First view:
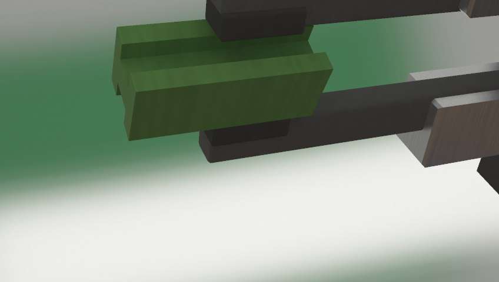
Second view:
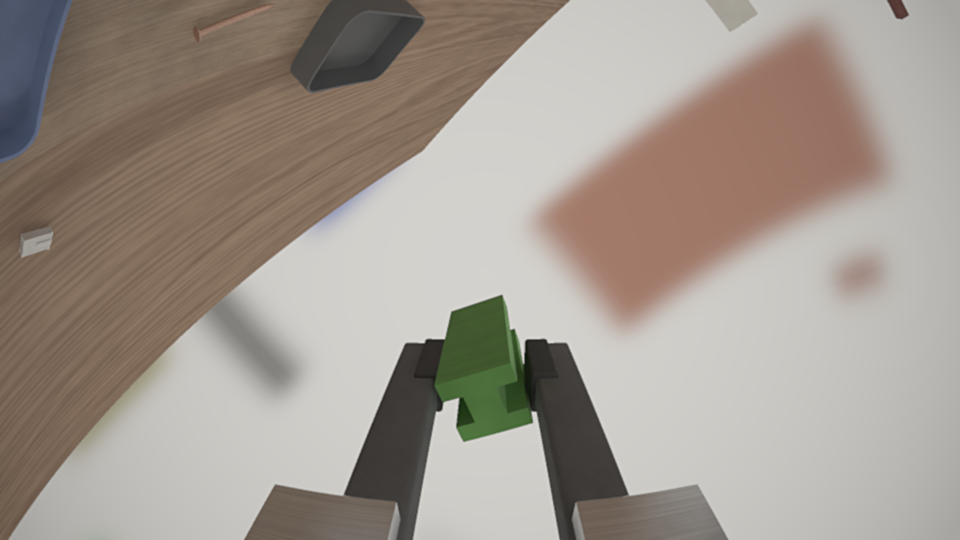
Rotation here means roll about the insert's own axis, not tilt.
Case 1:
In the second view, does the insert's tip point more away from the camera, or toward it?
away

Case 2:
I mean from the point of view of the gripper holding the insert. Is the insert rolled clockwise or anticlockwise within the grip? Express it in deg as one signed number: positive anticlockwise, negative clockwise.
+20
